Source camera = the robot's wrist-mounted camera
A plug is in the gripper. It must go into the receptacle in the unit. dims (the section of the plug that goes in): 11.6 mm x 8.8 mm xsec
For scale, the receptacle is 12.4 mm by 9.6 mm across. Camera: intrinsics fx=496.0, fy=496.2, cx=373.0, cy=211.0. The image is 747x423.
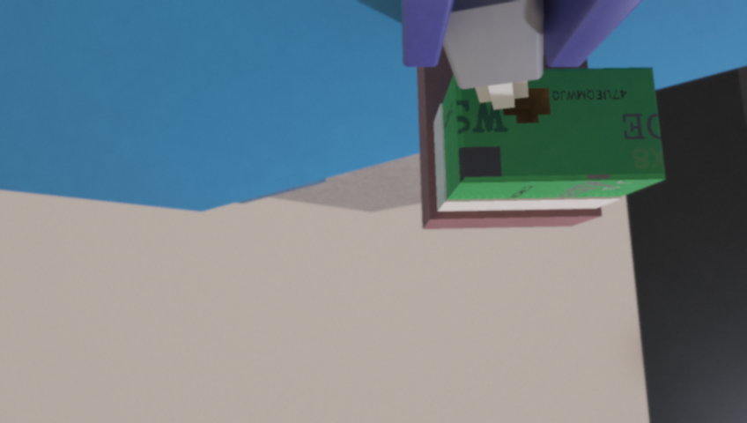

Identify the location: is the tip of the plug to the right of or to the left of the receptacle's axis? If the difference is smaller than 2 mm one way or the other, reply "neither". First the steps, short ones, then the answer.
Tip at (503, 87), receptacle at (526, 101)
Gap along the axis ≈ 8.0 mm
Pushed straight in, it lands at (495, 100)
Its miss has a component of 30.7 px to the left
Scale that way ≈ 3.8 px/mm
Offset = 30.7 / 3.8 = 8.1 mm
Answer: left
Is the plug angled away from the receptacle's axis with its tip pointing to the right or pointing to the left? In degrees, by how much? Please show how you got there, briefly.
Tip at (503, 87)
30 mm back along its center line: (492, 23)
If it were straight, that would be at (544, 22)
The difference has a component of 49.7 px to the left
At about 5.29 px/mm, that's 49.7 / 5.29 = 9.4 mm
Its rear end leans asin(9.4 / 30) = 18° that way, so its tip points to the right
Answer: right, 18°
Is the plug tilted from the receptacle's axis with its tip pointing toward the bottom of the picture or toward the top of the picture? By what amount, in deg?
down, 1°
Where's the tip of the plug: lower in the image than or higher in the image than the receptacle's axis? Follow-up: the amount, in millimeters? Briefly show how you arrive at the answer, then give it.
Tip at (503, 87), receptacle at (526, 101)
Gap along the axis ≈ 8.0 mm
Pushed straight in, it lands at (495, 100)
Its miss has a component of 1.4 px toward the top of the picture
Scale that way ≈ 3.62 px/mm
Offset = 1.4 / 3.62 = 0.4 mm
Answer: higher, 0.4 mm
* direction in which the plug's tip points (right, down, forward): [0.31, 0.18, 0.93]
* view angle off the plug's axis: 24°
